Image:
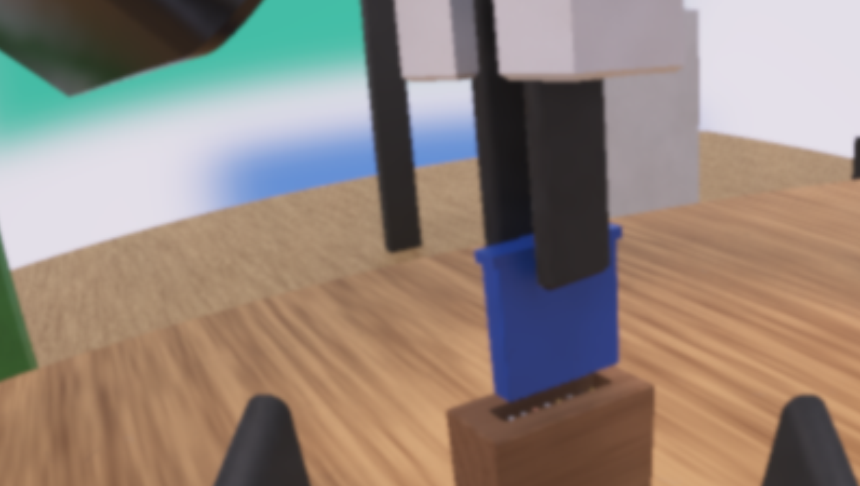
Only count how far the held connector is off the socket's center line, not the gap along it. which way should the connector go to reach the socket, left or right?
left
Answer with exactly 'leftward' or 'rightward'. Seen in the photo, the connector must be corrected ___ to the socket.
leftward
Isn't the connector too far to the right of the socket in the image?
Yes
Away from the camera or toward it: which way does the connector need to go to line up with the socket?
away
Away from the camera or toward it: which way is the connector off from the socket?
toward
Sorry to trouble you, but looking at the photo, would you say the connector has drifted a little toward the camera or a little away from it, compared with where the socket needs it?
toward
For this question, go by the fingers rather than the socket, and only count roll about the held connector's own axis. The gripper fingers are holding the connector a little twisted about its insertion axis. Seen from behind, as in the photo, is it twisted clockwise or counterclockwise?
Clockwise
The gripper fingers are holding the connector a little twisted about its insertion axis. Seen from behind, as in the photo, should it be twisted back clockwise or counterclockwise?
Counterclockwise
